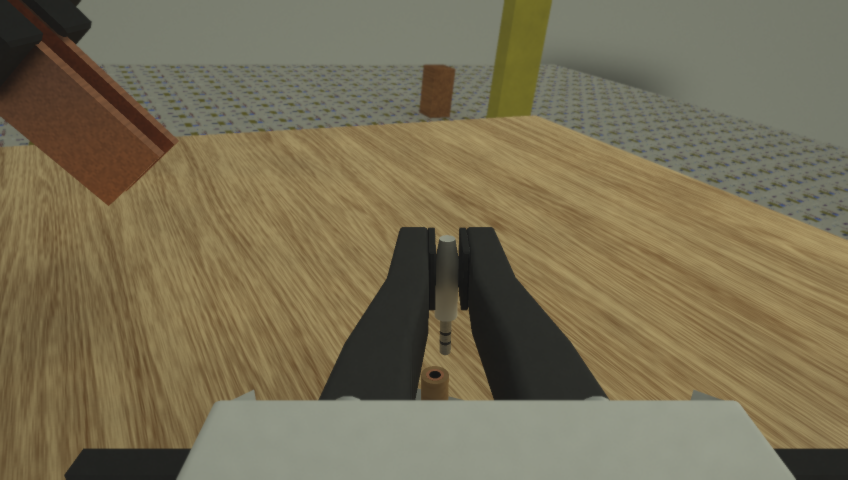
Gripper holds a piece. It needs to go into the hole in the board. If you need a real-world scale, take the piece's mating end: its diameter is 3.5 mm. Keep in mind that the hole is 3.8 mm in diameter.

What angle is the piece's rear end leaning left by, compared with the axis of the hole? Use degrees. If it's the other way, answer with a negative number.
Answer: 0
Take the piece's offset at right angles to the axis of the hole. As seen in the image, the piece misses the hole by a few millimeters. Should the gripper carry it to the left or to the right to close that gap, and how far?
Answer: To the left, 3 mm
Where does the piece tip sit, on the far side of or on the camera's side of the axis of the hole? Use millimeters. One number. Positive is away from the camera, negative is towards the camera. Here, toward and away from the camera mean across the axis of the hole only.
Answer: 1
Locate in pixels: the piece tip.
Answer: (445, 352)
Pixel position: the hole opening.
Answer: (435, 374)
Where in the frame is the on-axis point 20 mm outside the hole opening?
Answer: (435, 321)
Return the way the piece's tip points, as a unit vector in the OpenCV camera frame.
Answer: [0.00, 0.90, 0.43]
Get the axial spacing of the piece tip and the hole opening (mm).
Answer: 8
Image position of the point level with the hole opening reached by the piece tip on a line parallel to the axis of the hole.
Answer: (444, 372)
